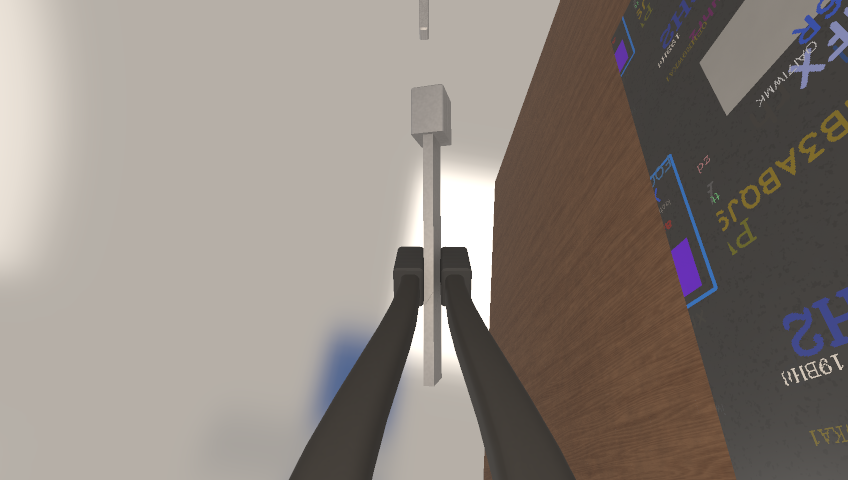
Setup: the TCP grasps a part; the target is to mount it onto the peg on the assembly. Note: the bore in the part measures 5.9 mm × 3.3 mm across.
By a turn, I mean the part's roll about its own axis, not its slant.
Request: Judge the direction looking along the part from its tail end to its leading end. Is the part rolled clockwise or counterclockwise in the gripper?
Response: counterclockwise
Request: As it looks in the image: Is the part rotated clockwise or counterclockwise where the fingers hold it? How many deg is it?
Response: counterclockwise, 14°
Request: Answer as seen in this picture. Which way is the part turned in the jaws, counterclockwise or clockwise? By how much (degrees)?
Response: counterclockwise, 14°
